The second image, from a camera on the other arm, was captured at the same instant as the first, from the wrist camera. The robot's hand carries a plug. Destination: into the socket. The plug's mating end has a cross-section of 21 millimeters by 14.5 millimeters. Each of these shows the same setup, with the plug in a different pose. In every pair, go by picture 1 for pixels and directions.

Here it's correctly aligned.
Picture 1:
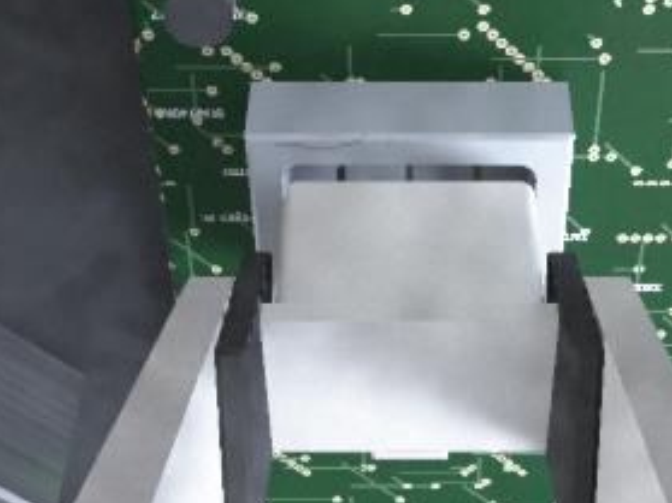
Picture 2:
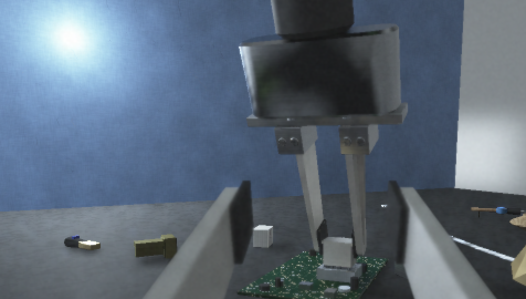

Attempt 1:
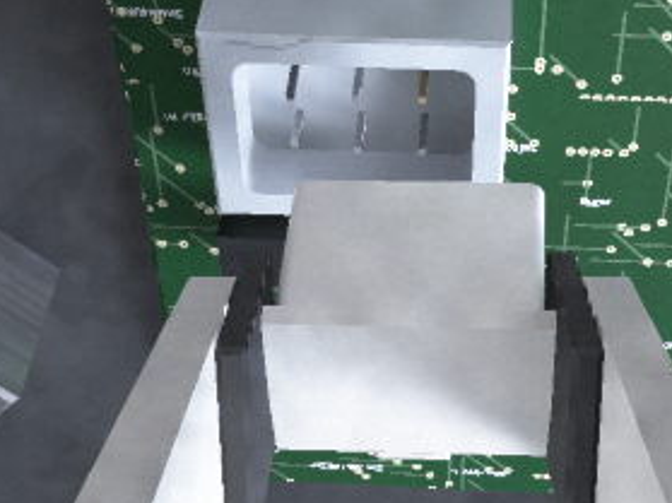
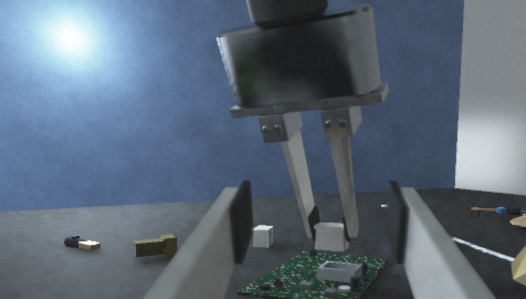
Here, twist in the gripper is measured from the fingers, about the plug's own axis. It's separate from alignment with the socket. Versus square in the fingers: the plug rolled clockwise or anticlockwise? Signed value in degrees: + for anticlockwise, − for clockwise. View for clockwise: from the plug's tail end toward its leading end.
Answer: 2
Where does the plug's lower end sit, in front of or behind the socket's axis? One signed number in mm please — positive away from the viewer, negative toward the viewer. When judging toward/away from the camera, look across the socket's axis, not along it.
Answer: 1.7

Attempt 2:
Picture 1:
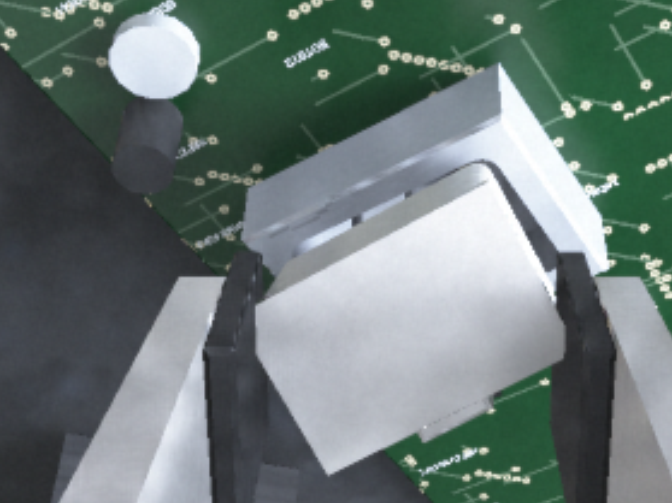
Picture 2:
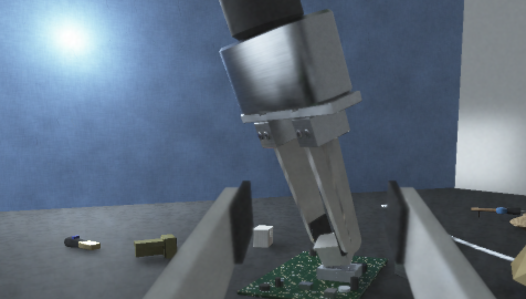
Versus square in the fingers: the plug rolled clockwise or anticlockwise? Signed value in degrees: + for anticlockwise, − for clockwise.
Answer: 29
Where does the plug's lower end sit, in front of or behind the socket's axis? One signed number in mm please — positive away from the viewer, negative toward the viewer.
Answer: -1.7

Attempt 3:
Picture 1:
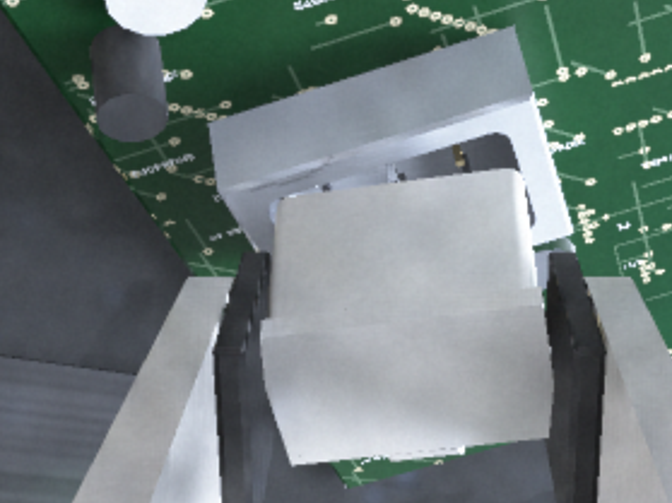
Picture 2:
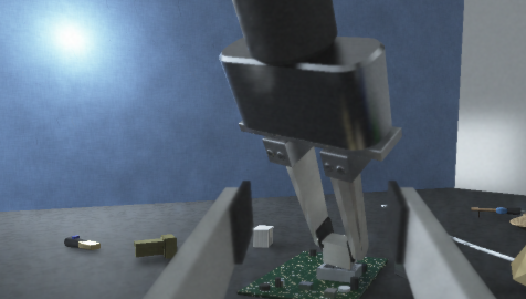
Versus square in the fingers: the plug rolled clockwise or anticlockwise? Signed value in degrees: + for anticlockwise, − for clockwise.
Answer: 9
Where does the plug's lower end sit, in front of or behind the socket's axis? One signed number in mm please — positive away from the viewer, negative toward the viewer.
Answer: 0.0

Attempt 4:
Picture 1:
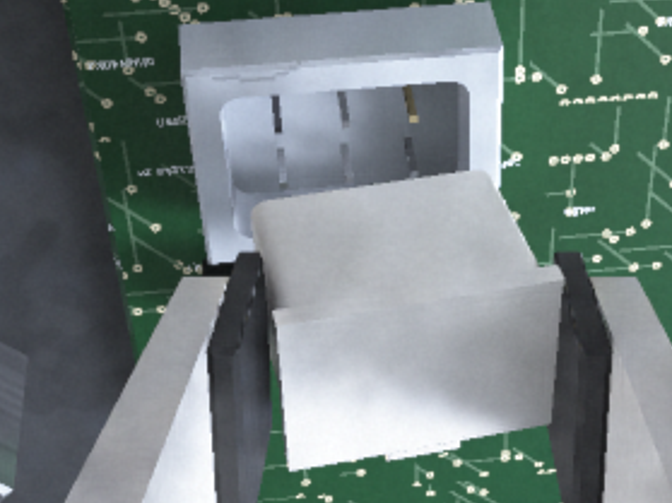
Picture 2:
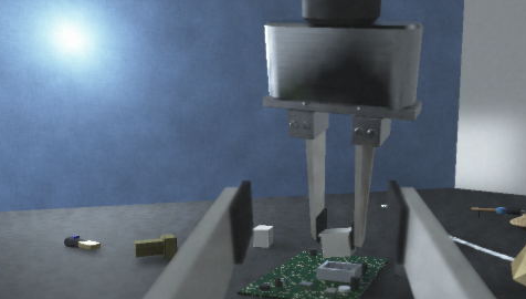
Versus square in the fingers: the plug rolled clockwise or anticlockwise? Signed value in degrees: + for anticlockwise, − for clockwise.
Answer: 1
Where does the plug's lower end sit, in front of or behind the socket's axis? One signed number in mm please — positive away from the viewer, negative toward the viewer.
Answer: 4.6
